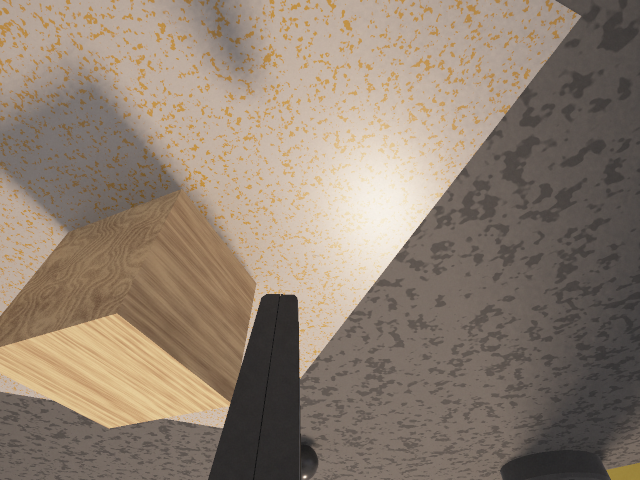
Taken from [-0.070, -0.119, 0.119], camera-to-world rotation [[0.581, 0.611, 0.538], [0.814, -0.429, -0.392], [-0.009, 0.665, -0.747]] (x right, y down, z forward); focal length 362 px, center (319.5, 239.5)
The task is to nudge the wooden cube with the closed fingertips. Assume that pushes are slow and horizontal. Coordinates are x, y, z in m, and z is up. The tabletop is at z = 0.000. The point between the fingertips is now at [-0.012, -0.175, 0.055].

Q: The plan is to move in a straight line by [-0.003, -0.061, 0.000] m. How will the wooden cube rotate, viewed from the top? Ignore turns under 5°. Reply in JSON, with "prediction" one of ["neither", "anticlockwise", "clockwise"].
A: {"prediction": "neither"}
